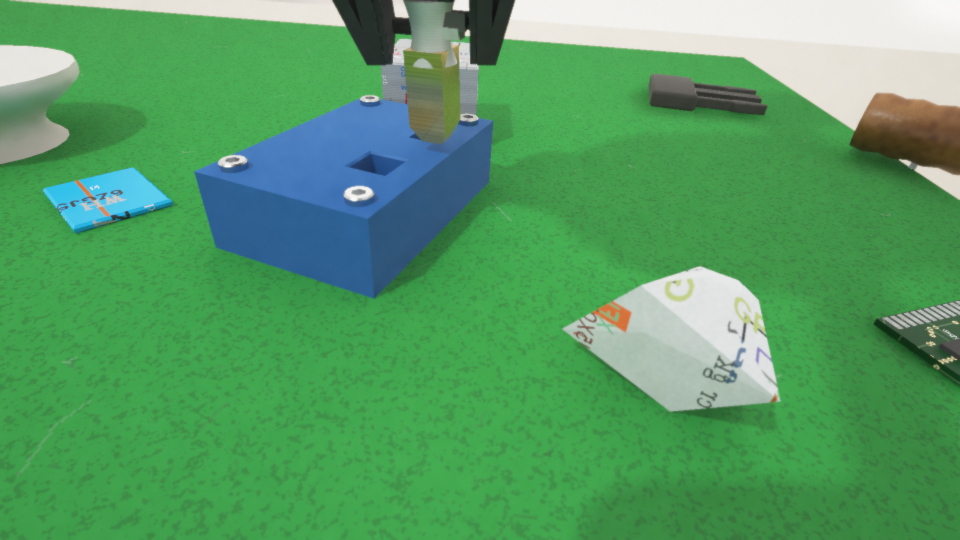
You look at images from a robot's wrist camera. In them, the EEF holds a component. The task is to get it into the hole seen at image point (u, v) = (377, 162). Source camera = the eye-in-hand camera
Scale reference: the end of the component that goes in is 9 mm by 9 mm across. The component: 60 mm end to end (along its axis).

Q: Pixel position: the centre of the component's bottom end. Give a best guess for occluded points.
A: (436, 139)
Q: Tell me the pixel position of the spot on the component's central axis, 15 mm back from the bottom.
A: (432, 74)
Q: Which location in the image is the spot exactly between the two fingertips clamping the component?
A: (432, 44)
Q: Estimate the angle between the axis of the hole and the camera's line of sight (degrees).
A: 67°
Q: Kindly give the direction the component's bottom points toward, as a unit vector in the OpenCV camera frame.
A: [0.00, 0.81, 0.59]
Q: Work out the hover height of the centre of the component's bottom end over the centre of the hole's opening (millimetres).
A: 2.9 mm
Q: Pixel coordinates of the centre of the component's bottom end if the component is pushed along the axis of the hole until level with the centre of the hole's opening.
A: (436, 150)
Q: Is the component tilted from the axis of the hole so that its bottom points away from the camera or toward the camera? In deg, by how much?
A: away, 1°
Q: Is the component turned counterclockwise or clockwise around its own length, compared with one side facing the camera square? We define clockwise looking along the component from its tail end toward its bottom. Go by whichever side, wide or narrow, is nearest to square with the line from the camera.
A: clockwise
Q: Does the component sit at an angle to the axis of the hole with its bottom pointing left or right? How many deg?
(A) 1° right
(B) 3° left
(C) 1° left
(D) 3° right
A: D
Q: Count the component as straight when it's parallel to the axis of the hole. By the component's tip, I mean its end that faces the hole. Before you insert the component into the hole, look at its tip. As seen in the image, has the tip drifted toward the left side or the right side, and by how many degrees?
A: The right side, 3 degrees
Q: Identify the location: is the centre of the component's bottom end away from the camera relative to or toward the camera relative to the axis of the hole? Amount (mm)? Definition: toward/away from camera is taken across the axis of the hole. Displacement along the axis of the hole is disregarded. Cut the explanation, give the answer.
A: away, 7.4 mm
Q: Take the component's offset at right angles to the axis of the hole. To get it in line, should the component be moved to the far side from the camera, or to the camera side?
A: To the camera side, 7.4 mm.
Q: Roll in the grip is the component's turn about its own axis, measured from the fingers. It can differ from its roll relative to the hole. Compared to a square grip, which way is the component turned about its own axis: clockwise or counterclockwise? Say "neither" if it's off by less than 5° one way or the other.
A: clockwise
